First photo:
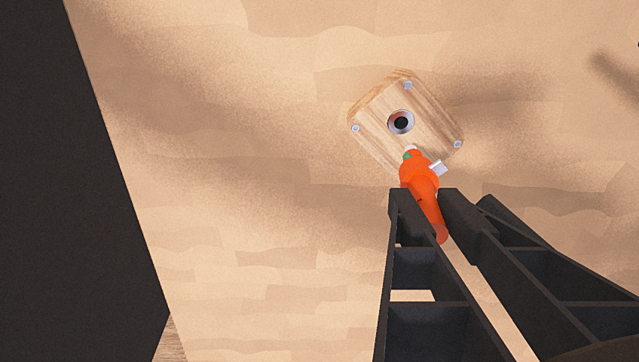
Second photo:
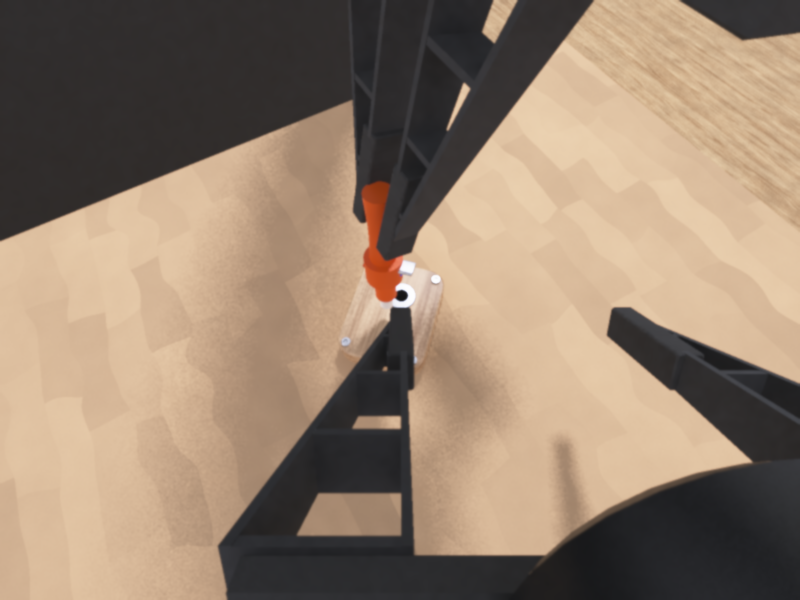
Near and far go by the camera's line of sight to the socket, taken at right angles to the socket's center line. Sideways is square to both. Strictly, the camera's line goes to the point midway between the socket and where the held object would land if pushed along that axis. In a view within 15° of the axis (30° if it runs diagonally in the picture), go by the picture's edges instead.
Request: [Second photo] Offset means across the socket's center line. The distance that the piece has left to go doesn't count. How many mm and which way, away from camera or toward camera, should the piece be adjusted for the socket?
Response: 8.5 mm away from the camera.
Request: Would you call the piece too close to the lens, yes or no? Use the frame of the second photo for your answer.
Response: Yes
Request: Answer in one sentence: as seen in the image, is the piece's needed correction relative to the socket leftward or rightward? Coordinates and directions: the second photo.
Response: Its needed correction is rightward.
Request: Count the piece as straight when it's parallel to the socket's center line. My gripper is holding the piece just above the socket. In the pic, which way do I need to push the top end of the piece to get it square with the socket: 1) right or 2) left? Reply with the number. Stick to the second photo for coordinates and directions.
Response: 2
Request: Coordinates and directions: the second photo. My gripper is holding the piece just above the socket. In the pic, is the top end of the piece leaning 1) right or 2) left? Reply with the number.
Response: 1
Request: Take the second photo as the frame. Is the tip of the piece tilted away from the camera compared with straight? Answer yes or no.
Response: no
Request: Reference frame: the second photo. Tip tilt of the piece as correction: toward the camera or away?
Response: As correction, the tip should be tilted 7° away from the camera.
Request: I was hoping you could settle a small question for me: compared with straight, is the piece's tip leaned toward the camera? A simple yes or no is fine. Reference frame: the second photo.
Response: Yes
